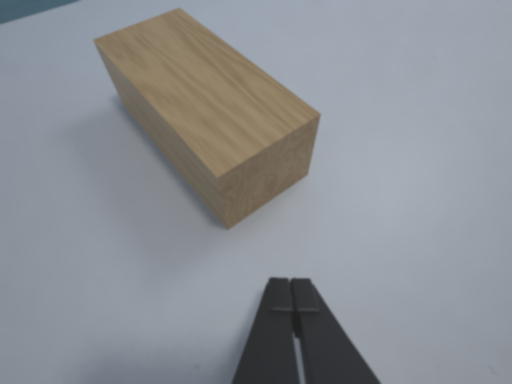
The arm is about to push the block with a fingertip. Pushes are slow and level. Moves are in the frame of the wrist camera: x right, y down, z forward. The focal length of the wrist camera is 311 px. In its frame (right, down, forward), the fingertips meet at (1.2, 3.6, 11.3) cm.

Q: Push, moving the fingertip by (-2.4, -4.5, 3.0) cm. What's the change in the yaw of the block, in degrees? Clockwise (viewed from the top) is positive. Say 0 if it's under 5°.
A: 0
